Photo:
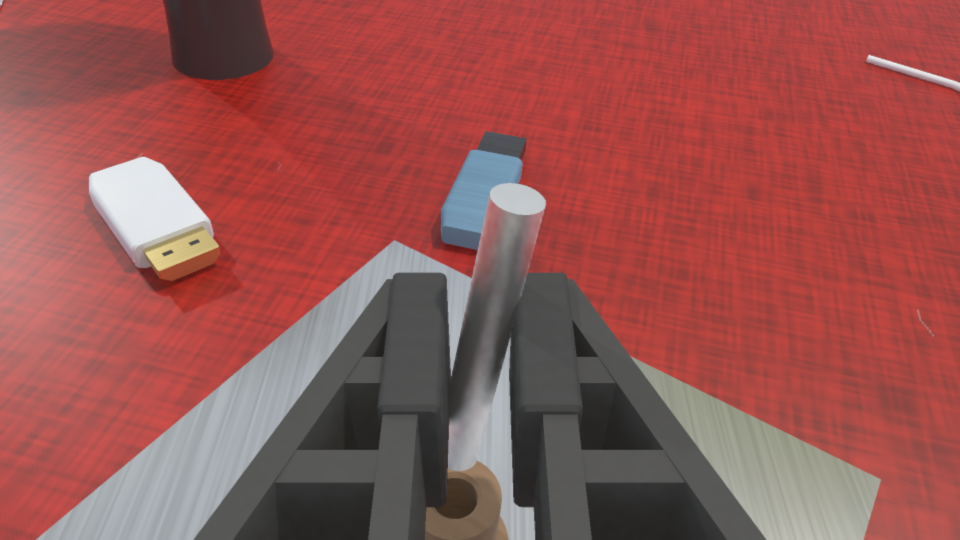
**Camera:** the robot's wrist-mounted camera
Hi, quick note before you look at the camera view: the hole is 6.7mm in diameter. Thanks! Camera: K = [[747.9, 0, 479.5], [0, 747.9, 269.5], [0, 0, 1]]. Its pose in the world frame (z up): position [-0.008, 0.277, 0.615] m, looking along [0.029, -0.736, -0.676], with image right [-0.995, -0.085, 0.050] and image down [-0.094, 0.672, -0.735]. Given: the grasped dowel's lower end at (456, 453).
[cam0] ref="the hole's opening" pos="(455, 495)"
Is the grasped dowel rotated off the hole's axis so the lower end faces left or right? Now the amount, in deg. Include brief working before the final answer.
Lower end at (456, 453)
30 mm back along its center line: (497, 285)
If it were straight, that would be at (464, 297)
The difference has a component of 32.1 px right
At about 8.99 px/mm, that's 32.1 / 8.99 = 3.6 mm
Its upper end leans asin(3.6 / 30) = 7° that way, so its lower end points left
=> left, 7°
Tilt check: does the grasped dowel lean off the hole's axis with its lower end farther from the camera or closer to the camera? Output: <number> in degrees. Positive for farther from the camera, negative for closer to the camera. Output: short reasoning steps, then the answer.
Lower end at (456, 453)
30 mm back along its center line: (497, 285)
If it were straight, that would be at (464, 297)
The difference has a component of 15.9 px farther from the camera
At about 6.28 px/mm, that's 15.9 / 6.28 = 2.5 mm
Its upper end leans asin(2.5 / 30) = 5° that way, so its lower end points closer to the camera
=> -5
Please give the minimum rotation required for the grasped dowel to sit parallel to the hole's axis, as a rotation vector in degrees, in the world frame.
[-5, 7, 0]
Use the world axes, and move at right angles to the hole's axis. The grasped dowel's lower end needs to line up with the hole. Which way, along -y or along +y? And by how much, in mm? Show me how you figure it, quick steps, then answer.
Move right ≈ 0.1 mm, along [-1.00, -0.06, 0.00]
Move farther from the camera ≈ -0.2 mm, along [0.06, -1.00, 0.00]
y: 0.1 × -0.06 + -0.2 × -1.0 = 0.2 mm
=> +y, 0.2 mm
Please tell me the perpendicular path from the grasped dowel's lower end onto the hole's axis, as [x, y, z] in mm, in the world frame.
[-0.1, 0.2, 0.0]
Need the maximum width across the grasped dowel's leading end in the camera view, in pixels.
43 px
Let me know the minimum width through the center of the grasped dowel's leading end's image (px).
34 px
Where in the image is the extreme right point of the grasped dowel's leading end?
(477, 455)
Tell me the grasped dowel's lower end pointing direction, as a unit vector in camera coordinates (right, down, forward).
[-0.17, 0.78, 0.60]
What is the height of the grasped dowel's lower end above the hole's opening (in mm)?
10.6 mm
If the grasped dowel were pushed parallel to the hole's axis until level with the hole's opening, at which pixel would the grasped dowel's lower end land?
(454, 494)
